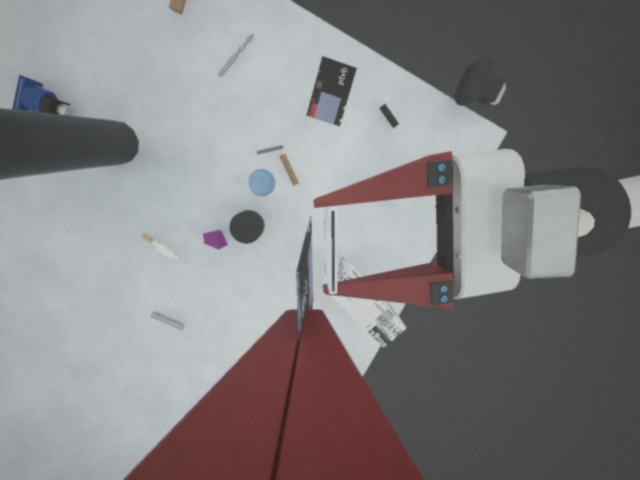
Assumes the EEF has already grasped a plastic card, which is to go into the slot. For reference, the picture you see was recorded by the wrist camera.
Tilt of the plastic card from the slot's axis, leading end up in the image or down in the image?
Up
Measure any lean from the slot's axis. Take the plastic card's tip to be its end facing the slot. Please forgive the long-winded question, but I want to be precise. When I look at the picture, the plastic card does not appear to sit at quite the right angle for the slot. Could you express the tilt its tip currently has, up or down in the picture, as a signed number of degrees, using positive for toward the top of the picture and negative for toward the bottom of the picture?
+4.6°
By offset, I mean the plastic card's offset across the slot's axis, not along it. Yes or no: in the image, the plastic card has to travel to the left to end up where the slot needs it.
No
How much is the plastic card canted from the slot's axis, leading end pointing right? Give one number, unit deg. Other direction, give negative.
4.7
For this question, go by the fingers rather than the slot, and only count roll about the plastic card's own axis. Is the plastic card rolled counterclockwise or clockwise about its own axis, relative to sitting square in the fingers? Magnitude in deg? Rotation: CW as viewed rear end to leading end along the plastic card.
0.0°
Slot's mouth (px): (333, 252)
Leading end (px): (311, 259)
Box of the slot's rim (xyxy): [331, 210, 335, 292]
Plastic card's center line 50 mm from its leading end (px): (306, 298)
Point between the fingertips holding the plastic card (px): (304, 313)
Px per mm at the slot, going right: 1.5
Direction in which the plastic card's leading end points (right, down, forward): [0.02, -0.27, 0.96]
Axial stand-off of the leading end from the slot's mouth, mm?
Hard to tell from this far: roughly 11 to 32 mm. A closer look would settle it.
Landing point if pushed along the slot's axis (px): (310, 252)
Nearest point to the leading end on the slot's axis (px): (336, 259)
